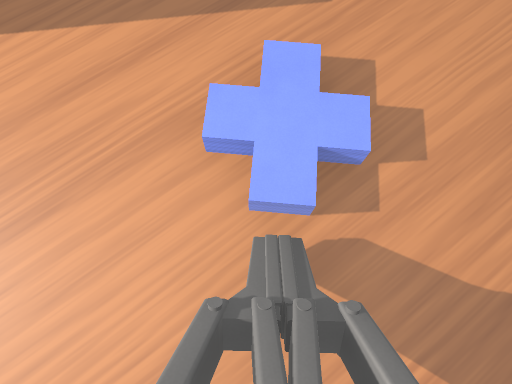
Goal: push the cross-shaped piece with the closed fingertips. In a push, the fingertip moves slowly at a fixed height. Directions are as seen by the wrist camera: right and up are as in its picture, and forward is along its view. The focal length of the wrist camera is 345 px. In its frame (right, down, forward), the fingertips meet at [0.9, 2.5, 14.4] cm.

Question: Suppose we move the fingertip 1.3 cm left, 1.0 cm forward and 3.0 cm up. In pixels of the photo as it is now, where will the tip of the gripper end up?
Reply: [246, 180]

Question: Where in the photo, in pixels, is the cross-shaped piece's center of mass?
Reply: [286, 124]

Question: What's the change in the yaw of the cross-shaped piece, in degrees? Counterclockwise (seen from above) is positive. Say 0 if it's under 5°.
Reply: -10
